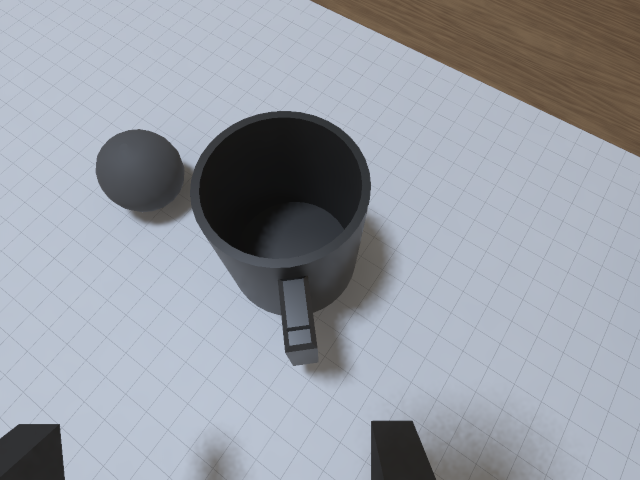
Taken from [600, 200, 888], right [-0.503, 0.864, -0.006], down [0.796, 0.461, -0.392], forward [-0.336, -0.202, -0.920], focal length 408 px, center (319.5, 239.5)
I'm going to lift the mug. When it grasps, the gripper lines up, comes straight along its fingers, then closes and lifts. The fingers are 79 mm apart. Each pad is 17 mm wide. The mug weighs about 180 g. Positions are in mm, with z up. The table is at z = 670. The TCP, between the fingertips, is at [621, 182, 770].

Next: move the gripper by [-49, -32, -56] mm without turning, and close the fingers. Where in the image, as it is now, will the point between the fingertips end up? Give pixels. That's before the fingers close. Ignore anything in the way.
[253, 290]

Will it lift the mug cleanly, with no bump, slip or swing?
Yes
